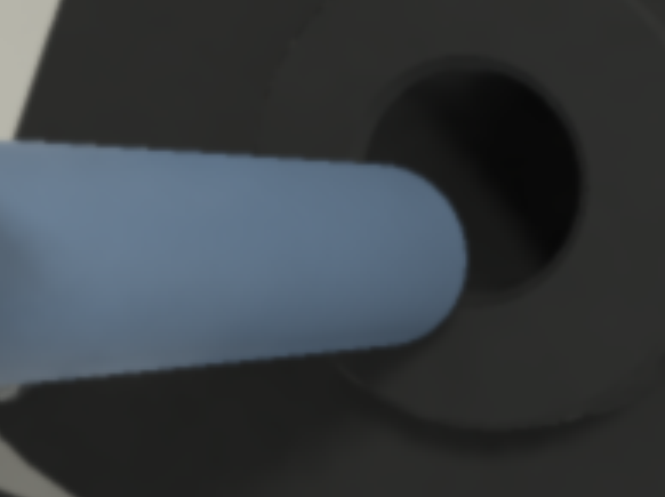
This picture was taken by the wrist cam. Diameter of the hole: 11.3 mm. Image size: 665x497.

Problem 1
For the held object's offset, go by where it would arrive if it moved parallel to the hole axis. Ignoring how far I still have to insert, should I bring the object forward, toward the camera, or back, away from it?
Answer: I should bring it forward.
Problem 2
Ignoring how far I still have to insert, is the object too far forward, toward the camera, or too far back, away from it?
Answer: It's too far back.
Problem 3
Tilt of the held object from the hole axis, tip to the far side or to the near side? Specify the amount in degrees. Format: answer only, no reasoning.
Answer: far side, 3.3°
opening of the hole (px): [461, 180]
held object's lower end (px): [378, 254]
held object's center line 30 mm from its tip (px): [23, 260]
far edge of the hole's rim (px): [357, 183]
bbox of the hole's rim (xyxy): [357, 66, 575, 295]
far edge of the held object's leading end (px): [296, 254]
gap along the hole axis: 3 mm
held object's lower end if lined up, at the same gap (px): [433, 180]
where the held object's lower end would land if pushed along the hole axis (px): [406, 253]
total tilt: 3.4°
